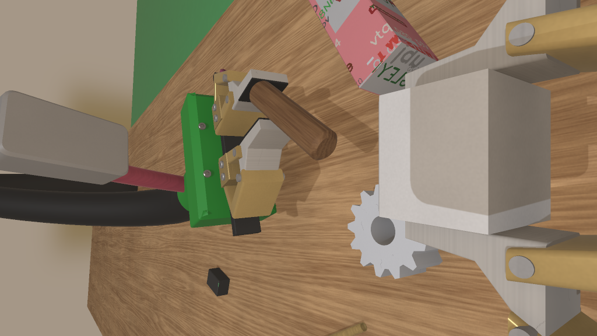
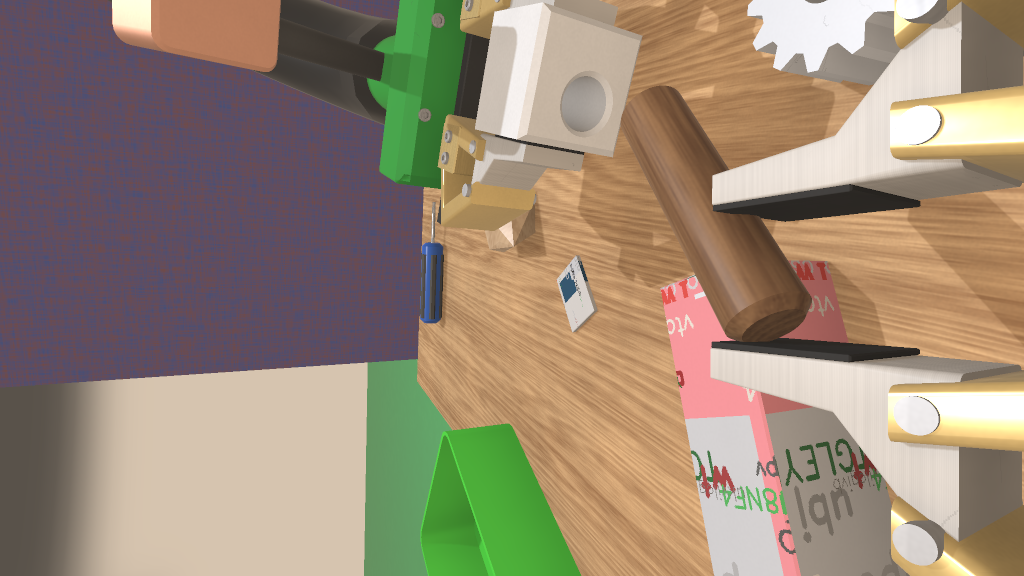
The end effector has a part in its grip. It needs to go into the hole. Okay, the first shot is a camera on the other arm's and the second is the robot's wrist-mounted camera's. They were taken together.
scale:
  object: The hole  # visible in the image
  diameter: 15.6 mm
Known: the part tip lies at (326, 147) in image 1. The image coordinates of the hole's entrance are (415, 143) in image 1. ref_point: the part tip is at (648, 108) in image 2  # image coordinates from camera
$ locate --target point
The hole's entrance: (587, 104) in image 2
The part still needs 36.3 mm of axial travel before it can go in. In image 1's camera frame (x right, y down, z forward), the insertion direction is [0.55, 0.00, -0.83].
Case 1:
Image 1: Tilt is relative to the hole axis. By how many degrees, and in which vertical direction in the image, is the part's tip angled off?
33° down
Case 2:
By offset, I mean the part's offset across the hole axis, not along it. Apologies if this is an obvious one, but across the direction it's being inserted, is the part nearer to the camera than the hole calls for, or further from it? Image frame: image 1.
nearer
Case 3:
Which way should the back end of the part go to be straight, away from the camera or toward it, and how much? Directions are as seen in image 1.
Away from the camera, 3 degrees.
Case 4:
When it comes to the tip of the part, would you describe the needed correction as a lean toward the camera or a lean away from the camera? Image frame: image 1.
Toward
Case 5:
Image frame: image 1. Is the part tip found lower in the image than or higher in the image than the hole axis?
higher
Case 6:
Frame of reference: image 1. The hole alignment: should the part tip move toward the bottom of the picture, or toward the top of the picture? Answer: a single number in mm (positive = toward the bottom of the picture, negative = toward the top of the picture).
1.1
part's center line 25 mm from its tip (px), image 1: (294, 121)
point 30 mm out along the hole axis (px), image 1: (351, 148)
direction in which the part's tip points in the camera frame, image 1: [0.53, 0.54, -0.65]
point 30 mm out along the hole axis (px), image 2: (656, 112)
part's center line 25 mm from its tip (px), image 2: (691, 183)
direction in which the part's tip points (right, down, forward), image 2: [-0.19, -0.79, 0.58]
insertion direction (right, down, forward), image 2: [-0.44, -0.34, 0.83]
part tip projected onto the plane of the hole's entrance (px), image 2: (563, 100)
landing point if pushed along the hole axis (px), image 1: (399, 141)
